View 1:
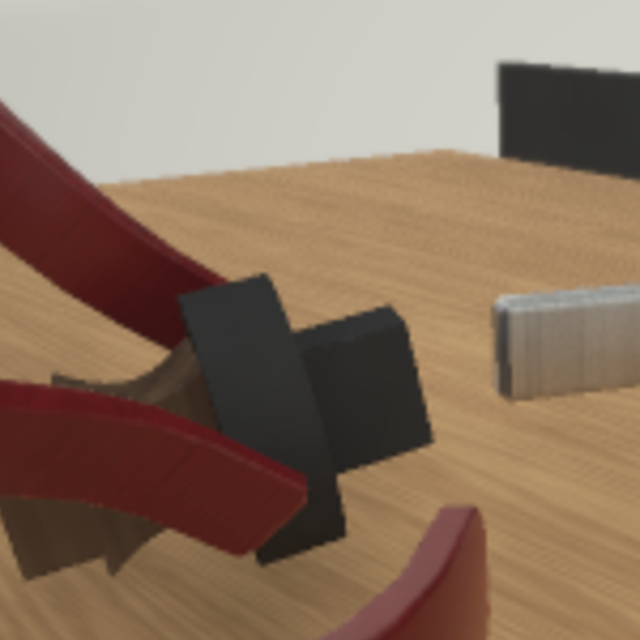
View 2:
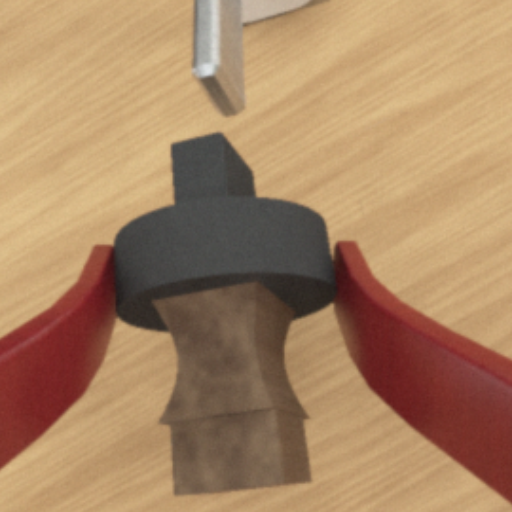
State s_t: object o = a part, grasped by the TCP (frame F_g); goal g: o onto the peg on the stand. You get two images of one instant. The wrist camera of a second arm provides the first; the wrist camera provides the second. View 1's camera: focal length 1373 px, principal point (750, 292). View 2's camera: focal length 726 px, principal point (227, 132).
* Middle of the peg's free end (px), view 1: (495, 350)
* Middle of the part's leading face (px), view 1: (412, 373)
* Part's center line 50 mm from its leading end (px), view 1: (80, 474)
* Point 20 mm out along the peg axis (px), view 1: (370, 364)
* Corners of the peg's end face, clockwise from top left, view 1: (491, 306), (496, 310), (499, 395), (493, 389)
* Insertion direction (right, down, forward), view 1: [0.90, -0.09, 0.43]
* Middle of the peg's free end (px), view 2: (219, 96)
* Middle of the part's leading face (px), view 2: (213, 158)
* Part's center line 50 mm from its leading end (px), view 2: (239, 421)
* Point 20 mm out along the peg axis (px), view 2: (220, 176)
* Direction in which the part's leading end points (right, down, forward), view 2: [-0.10, -0.89, 0.45]
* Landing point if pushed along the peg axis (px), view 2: (213, 108)
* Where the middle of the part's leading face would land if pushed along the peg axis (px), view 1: (491, 365)
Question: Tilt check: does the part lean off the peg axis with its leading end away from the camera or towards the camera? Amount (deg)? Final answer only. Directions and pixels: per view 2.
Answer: Towards, 10°
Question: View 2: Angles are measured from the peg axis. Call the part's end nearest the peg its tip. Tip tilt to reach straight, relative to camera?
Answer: 10° away from the camera.
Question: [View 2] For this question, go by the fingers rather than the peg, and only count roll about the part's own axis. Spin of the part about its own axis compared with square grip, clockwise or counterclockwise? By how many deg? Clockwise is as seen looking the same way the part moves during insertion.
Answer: Counterclockwise, 18°
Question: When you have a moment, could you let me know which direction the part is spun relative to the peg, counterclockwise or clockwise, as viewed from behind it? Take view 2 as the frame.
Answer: Clockwise
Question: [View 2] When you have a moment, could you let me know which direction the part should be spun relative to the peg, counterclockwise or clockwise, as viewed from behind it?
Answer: Counterclockwise
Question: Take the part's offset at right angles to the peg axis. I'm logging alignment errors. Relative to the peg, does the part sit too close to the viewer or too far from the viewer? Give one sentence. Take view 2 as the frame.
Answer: It sits too far from the viewer.
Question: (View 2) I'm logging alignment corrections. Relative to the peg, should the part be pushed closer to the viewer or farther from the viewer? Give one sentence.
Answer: It should be pushed closer to the viewer.
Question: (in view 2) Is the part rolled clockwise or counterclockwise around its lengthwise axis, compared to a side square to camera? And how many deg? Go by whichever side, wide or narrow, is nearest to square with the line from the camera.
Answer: Counterclockwise, 17°
